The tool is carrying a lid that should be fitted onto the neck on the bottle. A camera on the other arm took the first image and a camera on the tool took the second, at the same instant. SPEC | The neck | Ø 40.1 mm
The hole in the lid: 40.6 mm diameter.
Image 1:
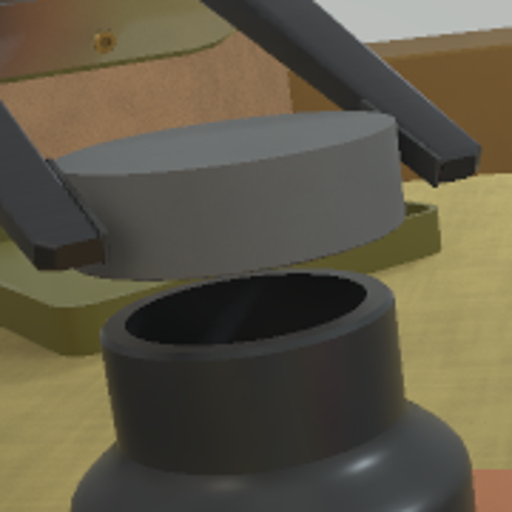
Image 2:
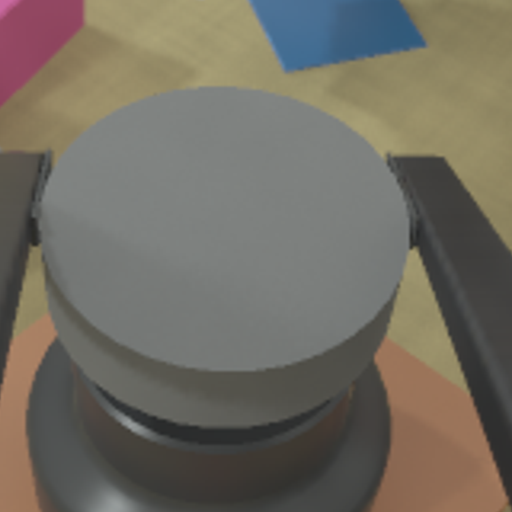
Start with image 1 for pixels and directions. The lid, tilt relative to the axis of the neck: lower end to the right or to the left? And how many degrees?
0.0 degrees
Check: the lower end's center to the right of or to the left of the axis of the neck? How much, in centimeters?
0.01 cm right
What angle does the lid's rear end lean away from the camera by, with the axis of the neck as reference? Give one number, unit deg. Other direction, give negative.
0.0
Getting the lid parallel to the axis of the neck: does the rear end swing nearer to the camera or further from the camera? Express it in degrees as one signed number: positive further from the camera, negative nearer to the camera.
0.0
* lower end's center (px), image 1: (236, 235)
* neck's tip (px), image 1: (246, 306)
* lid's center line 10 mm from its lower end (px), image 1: (226, 161)
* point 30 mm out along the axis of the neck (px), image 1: (215, 84)
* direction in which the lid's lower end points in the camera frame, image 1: [0.12, 0.96, 0.23]
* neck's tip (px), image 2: (217, 322)
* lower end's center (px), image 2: (220, 278)
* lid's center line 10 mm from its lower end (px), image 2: (224, 229)
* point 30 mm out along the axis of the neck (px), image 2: (229, 175)
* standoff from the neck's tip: 0.99 cm
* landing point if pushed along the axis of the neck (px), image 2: (217, 321)
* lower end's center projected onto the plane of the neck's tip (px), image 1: (246, 306)
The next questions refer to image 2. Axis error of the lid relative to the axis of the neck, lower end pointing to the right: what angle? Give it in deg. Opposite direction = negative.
0.0
